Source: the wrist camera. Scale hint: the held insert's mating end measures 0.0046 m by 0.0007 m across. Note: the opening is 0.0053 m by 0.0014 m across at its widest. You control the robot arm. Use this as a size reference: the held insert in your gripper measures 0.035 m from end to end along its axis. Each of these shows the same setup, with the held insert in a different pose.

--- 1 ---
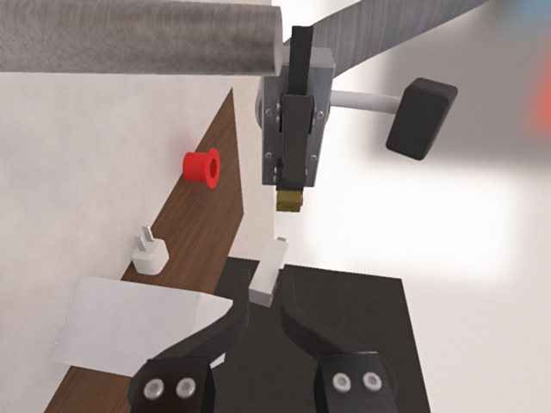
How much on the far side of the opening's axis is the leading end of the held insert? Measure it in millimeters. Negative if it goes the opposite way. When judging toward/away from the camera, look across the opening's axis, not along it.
-2
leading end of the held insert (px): x=282, y=237
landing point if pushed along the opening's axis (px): x=283, y=205
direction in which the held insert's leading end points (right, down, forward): [0.27, -0.58, 0.77]
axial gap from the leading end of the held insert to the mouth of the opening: 21 mm

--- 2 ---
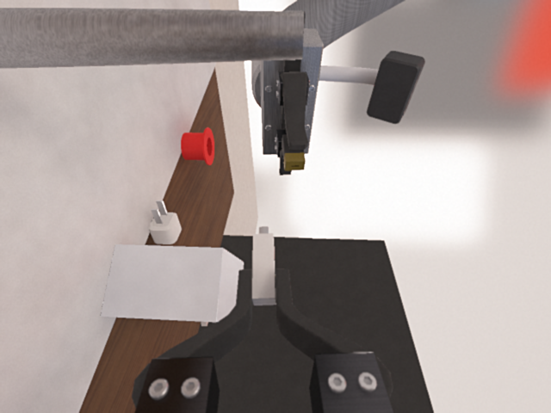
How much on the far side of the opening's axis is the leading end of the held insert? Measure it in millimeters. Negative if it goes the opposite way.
-23
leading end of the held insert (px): x=263, y=226
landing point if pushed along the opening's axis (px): x=259, y=141
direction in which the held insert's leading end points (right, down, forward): [-0.03, -0.81, 0.59]
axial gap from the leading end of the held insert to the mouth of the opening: 59 mm

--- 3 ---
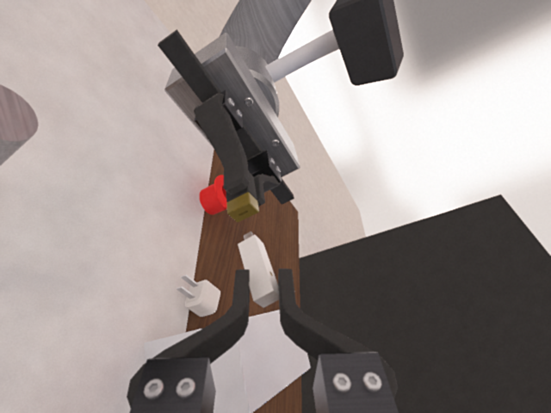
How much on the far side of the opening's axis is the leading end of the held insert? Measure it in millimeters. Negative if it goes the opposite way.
2
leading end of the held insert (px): x=247, y=233
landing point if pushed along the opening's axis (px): x=245, y=215
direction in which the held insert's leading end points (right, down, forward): [-0.30, -0.67, 0.68]
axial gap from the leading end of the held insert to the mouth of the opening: 11 mm

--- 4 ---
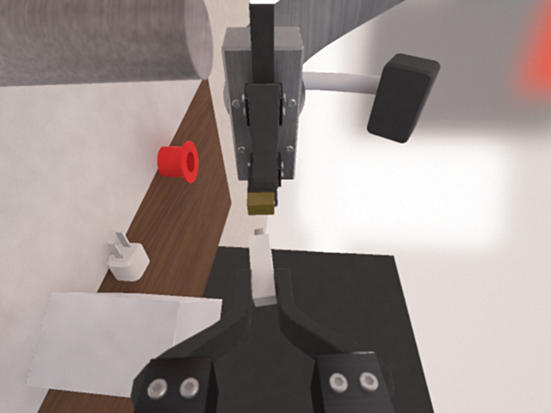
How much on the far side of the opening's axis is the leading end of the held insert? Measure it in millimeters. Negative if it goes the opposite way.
1
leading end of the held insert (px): x=258, y=229
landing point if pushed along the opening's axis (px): x=258, y=211
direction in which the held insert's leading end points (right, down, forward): [-0.11, -0.76, 0.64]
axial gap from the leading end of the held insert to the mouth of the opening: 10 mm

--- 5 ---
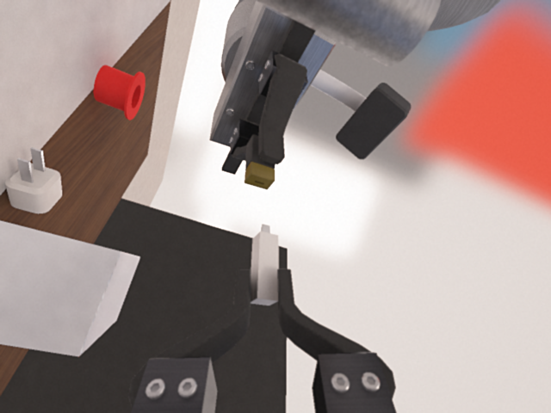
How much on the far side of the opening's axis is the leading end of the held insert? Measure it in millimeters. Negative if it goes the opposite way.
4
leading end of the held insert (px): x=265, y=224
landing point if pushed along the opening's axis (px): x=266, y=187
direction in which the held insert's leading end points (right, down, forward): [0.01, -0.85, 0.53]
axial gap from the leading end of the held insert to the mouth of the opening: 21 mm

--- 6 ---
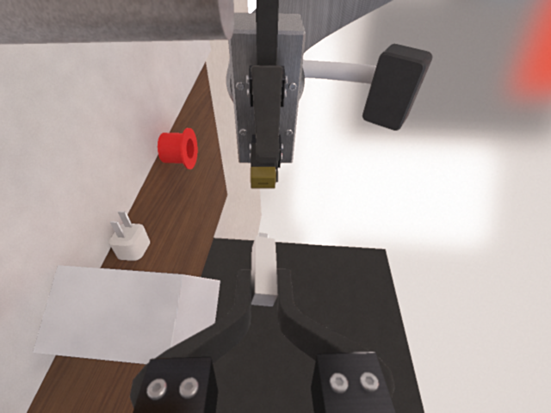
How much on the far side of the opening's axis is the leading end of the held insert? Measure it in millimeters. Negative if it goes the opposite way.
5
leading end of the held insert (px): x=263, y=233
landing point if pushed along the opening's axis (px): x=262, y=189
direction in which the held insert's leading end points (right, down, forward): [-0.04, -0.67, 0.74]
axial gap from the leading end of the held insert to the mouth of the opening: 27 mm
